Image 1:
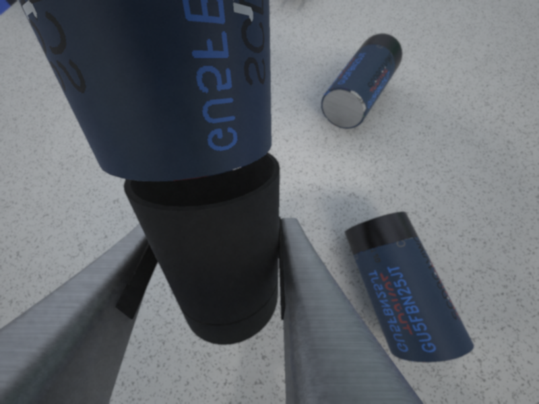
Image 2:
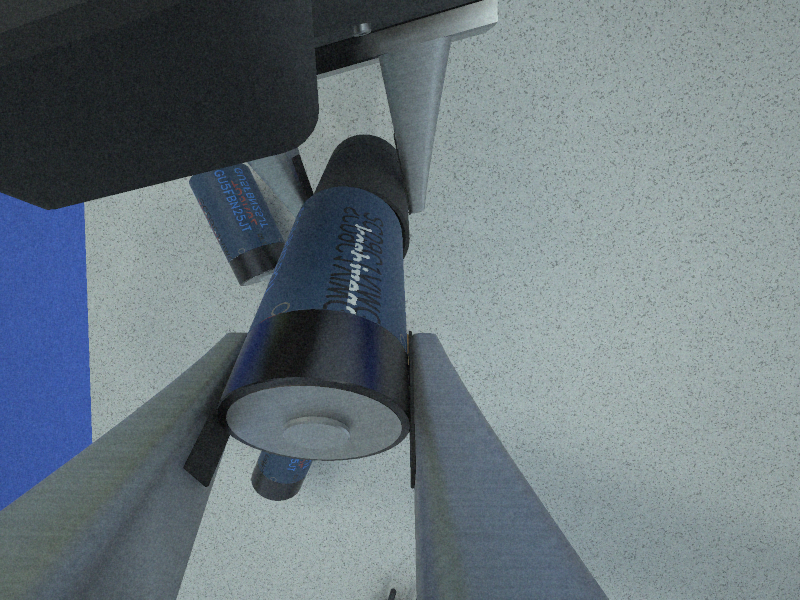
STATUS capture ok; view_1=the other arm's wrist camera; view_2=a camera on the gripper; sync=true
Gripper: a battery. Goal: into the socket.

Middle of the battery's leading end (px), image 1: (193, 147)
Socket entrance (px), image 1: (206, 167)
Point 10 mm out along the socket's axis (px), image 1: (198, 126)
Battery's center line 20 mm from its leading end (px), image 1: (166, 24)
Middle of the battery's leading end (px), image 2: (349, 237)
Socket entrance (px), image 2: (356, 239)
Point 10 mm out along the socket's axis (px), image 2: (353, 256)
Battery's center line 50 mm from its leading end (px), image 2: (326, 375)
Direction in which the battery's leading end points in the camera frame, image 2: [-0.02, -0.71, 0.70]
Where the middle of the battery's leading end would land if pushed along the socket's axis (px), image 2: (351, 225)
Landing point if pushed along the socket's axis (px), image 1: (200, 177)
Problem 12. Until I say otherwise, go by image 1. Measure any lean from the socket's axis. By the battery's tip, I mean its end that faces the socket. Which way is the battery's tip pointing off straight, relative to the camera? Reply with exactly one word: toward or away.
toward
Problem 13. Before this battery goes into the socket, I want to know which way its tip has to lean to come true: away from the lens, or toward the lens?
Away from the lens
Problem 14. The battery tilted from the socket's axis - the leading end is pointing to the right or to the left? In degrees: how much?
0 degrees
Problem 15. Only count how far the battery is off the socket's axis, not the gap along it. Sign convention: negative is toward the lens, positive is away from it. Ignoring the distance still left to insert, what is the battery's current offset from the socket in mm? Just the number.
-4.9
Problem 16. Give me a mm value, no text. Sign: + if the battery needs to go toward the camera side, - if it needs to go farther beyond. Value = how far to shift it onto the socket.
-4.9
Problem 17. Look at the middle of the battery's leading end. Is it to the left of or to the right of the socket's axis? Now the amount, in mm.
Left, 1.9 mm
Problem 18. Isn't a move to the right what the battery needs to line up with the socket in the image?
Yes
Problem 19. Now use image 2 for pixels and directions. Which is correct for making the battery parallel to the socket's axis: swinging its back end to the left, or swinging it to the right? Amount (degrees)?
Left, 1 degree
